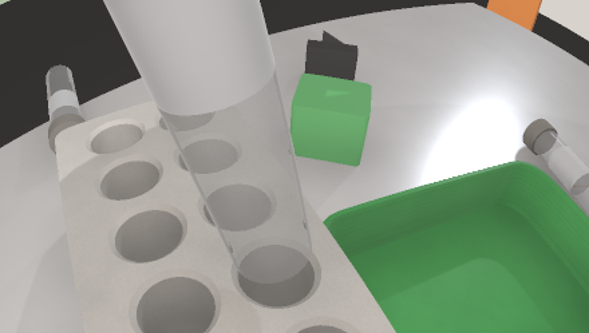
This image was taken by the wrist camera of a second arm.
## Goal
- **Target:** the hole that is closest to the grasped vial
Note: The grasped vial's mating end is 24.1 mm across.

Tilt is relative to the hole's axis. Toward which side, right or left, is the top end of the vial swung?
left

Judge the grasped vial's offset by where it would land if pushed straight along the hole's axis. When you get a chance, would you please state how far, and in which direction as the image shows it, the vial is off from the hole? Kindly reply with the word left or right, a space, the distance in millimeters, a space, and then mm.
left 1.6 mm

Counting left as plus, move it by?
-1.6 mm

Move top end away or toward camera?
away

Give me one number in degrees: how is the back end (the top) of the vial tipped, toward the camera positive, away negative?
+5°

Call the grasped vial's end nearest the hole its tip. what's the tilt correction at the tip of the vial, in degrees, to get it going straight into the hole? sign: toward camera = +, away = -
+5°

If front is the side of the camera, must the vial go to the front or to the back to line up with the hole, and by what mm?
To the back, 1.2 mm.

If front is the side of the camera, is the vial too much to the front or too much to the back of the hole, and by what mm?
Too much to the front, 1.2 mm.
